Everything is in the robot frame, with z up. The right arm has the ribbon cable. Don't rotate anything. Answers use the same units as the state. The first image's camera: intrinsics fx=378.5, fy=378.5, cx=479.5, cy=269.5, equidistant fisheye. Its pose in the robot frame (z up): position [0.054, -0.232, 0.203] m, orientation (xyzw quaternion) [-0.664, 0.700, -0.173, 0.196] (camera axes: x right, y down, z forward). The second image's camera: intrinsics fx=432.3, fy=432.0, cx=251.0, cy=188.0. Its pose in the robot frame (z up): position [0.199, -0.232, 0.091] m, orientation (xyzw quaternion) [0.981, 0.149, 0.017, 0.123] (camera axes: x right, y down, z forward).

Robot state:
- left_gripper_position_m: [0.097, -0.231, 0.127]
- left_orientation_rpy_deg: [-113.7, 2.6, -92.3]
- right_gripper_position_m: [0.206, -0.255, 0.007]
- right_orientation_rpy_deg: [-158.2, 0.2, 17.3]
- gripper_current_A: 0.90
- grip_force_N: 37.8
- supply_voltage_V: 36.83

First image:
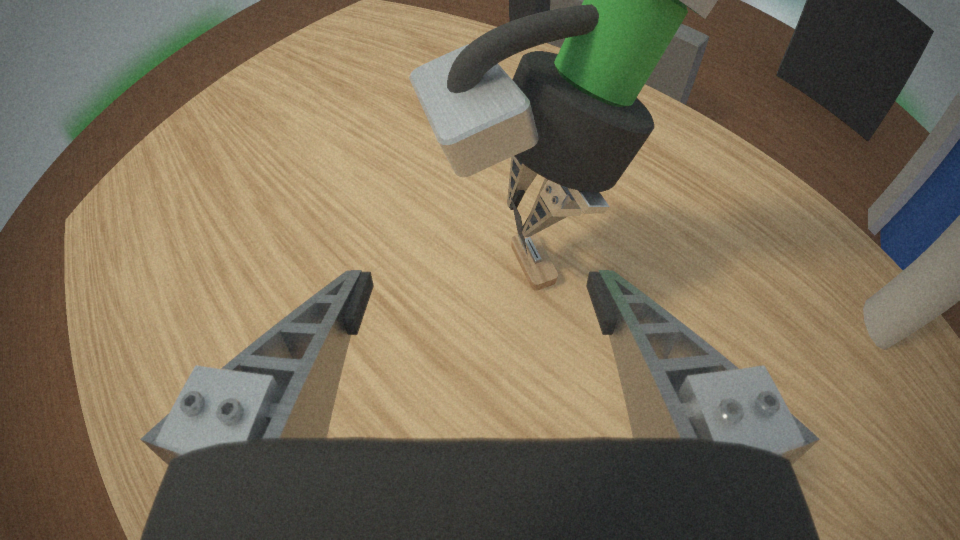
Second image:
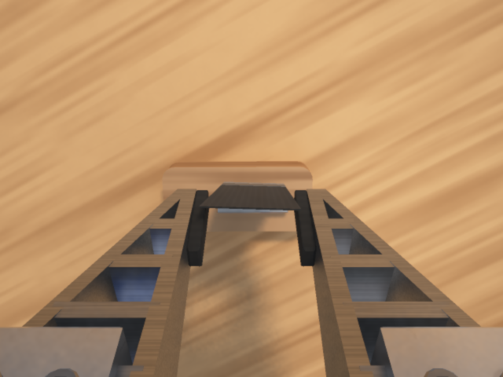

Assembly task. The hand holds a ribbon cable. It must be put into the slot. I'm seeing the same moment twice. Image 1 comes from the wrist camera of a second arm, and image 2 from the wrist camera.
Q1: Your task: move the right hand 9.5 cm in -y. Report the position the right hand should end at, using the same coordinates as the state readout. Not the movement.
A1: [0.206, -0.350, 0.007]
